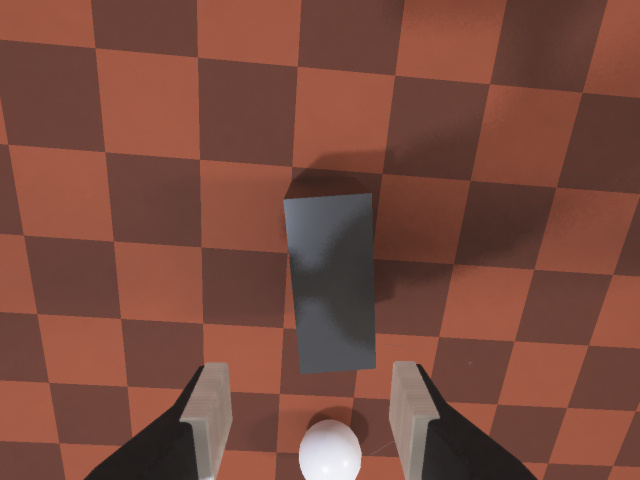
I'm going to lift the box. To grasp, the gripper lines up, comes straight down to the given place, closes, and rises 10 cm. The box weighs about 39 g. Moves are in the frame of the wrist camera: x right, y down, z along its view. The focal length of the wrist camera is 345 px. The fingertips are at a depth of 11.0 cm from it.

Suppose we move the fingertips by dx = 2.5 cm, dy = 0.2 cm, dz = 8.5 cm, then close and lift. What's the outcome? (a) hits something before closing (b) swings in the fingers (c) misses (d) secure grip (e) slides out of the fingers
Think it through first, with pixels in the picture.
Open fingertips: (314, 329) and (404, 328)
Their height above the table: 1.8 cm
Way in: a finger hits the box at (314, 355).
Answer: a

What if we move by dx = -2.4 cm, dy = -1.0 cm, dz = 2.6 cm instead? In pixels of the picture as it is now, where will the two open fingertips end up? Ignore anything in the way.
(186, 337) and (315, 336)

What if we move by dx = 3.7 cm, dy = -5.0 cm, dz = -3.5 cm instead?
(360, 231) and (593, 232)

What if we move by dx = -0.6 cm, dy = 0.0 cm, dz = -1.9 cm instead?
(189, 424) and (383, 422)

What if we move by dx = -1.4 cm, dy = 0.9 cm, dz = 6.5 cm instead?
(236, 352) and (336, 351)

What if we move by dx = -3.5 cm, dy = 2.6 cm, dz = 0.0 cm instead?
(120, 474) and (281, 472)

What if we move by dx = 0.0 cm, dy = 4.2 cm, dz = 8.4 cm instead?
(269, 400) and (360, 399)

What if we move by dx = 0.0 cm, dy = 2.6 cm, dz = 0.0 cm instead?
(230, 474) and (390, 471)

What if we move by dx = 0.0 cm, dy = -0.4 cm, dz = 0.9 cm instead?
(237, 368) and (385, 367)
